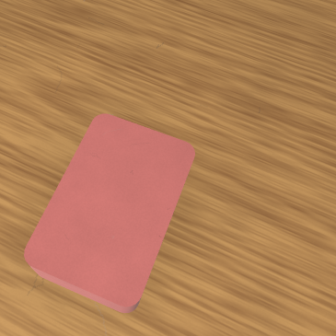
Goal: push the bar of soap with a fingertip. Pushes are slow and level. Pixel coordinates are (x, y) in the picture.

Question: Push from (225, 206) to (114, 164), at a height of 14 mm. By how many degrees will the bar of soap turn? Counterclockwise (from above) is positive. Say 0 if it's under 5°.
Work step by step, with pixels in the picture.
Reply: In the picture, it goes mostly left.
The center of mass is at (114, 208).
The push's line passes above the center of mass.
Pushing left, above the center of mass, turns it counterclockwise.
Answer: 44
